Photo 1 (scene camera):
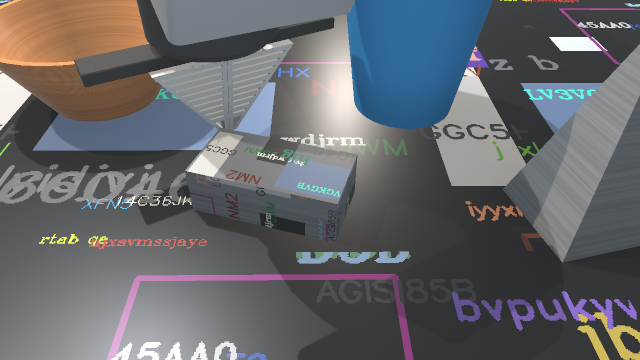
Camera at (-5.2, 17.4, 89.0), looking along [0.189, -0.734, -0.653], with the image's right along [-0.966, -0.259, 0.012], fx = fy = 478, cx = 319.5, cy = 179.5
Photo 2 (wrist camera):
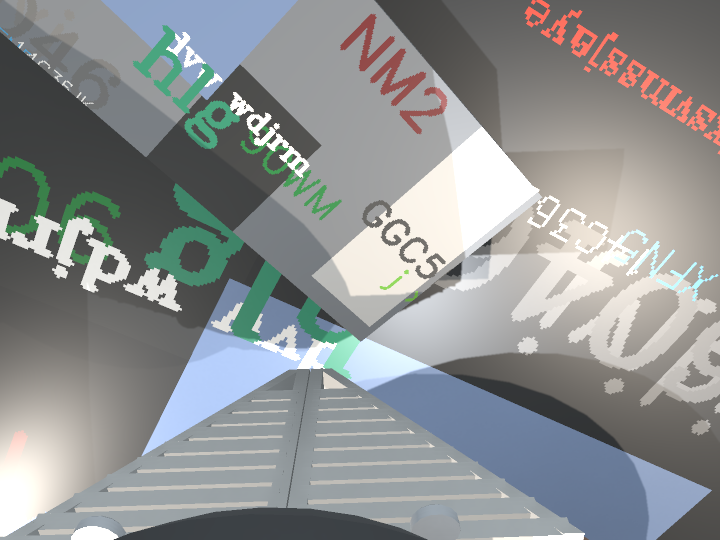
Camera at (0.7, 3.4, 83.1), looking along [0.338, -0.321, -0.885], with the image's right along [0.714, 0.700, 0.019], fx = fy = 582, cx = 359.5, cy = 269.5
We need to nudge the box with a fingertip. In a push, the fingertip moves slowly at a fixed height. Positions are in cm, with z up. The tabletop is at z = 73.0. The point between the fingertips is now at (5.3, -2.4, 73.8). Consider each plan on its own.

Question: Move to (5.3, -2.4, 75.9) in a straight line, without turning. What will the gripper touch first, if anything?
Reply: Nothing

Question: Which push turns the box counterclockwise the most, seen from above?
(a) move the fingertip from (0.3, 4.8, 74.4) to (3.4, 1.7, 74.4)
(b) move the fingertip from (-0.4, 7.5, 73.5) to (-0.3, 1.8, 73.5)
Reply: (b)

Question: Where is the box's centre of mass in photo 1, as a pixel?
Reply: (274, 182)

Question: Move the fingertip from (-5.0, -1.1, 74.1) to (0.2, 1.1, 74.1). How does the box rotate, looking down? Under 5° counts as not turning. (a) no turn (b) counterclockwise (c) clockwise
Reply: a

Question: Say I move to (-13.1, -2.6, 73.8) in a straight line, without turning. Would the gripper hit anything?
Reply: Yes.
